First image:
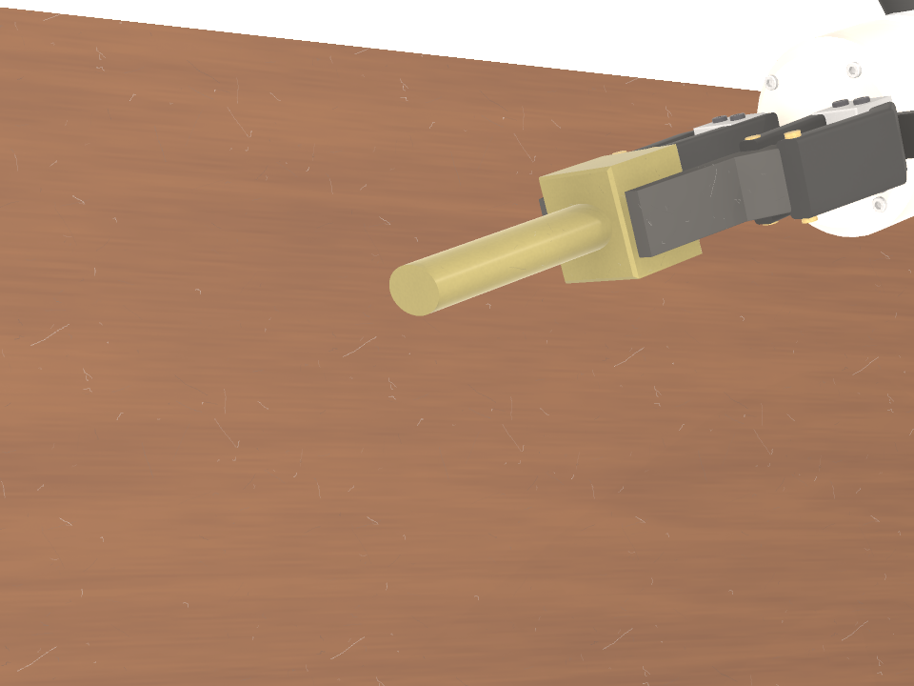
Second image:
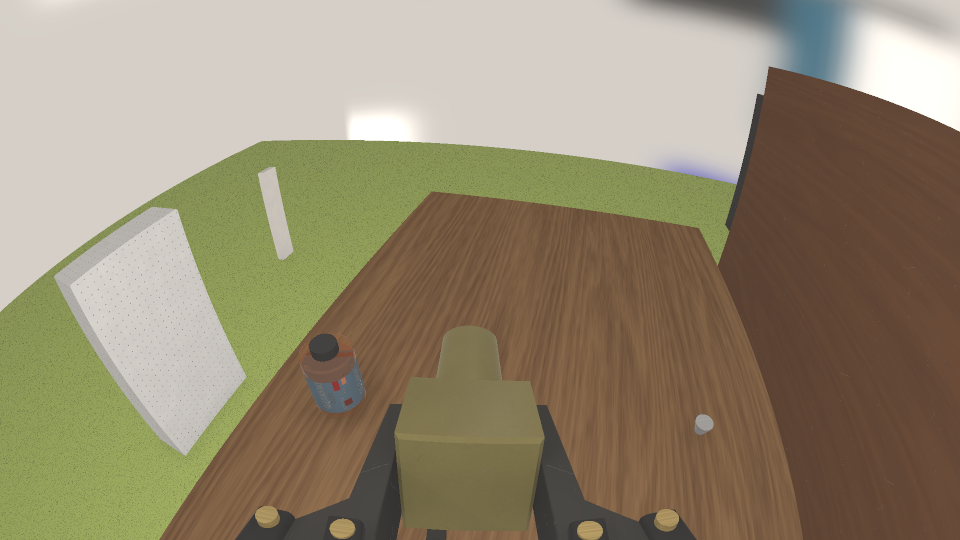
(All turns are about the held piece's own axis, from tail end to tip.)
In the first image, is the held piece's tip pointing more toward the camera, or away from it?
Toward
